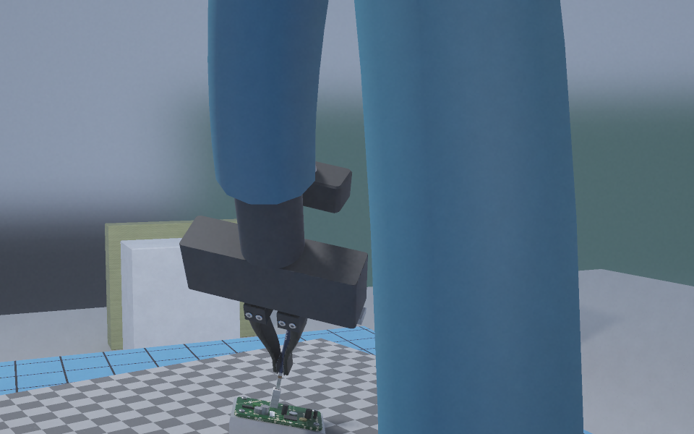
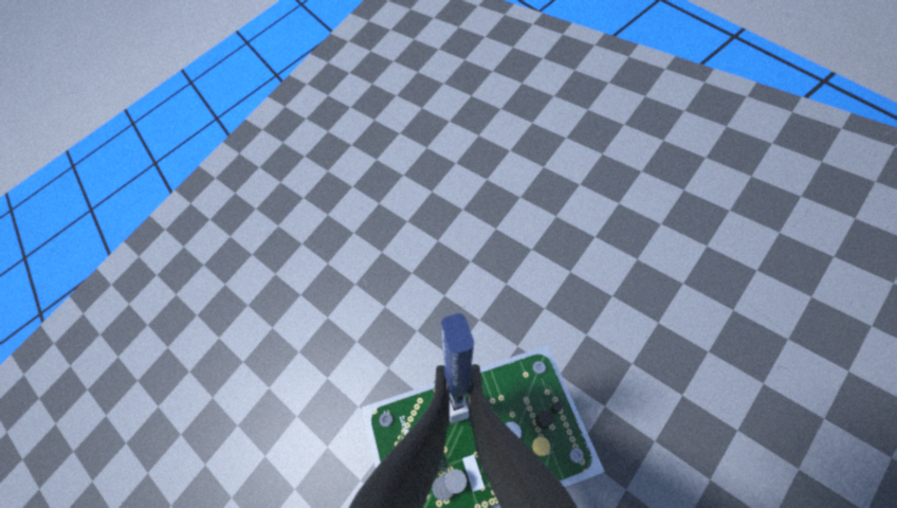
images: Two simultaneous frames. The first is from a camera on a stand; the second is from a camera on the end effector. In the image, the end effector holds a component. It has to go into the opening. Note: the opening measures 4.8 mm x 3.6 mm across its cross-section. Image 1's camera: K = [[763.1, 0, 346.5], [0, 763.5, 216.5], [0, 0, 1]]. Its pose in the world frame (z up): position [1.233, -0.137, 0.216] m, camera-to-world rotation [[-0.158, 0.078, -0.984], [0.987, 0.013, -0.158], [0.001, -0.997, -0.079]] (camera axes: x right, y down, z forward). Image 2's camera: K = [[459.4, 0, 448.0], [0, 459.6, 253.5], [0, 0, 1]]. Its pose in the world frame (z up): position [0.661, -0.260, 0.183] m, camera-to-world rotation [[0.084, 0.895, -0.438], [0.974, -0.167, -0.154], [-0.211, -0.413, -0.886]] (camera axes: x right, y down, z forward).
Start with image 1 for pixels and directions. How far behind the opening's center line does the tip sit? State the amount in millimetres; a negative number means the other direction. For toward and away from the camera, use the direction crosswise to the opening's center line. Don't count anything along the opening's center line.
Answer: 0.3
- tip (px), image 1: (277, 388)
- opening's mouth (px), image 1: (277, 388)
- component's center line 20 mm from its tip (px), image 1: (282, 364)
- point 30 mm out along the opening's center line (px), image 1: (284, 353)
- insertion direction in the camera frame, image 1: [-0.21, 0.98, 0.06]
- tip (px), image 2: (456, 401)
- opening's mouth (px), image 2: (456, 402)
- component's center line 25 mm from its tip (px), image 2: (456, 383)
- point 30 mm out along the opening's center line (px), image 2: (456, 380)
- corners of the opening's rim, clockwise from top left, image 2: (449, 397), (459, 393), (463, 407), (453, 411)
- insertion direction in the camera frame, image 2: [0.01, 0.48, 0.88]
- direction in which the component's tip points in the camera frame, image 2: [0.01, 0.48, 0.88]
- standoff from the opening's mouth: 0.2 mm
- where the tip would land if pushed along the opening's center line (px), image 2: (456, 401)
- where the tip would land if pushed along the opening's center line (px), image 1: (277, 388)

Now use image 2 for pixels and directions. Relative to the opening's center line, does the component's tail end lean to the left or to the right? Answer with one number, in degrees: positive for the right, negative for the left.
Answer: 0.0
